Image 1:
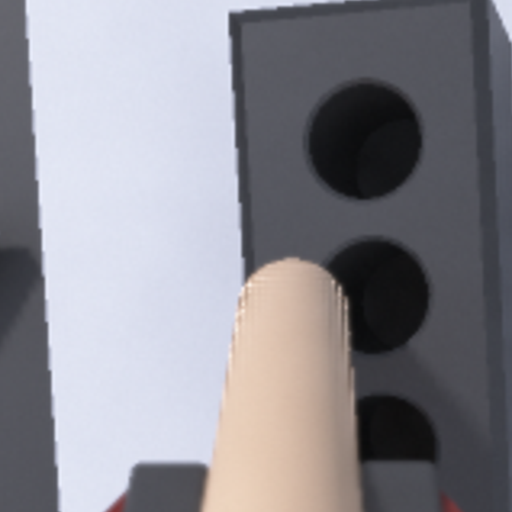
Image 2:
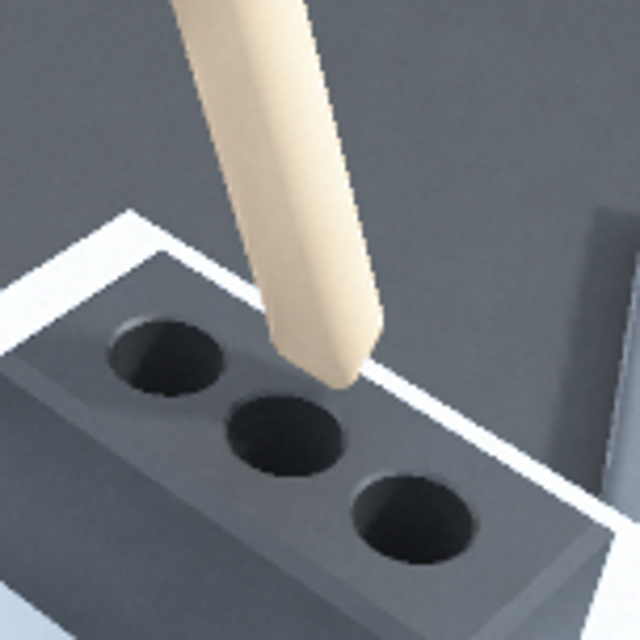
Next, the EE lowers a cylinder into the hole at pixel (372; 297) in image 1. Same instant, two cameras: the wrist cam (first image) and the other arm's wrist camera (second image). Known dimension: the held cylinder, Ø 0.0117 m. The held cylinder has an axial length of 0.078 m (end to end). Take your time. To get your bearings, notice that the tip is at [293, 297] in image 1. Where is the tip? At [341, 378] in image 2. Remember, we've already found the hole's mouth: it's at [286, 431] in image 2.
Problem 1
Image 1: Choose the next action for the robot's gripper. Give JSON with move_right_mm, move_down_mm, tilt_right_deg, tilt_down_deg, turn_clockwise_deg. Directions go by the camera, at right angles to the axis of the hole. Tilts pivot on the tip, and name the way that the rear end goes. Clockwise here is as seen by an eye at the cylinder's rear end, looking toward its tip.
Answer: {"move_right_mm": 8.2, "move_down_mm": 0.0, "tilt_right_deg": -10, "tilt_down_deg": -16, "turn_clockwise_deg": 0}
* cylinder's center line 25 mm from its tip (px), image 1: [289, 364]
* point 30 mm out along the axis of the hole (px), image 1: [321, 290]
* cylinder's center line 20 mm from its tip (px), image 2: [300, 230]
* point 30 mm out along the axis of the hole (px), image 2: [320, 209]
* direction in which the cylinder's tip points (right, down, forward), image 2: [0.27, 0.74, 0.62]
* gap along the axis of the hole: 2.7 mm
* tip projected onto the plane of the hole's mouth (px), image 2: [338, 396]
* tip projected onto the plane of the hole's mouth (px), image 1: [297, 297]
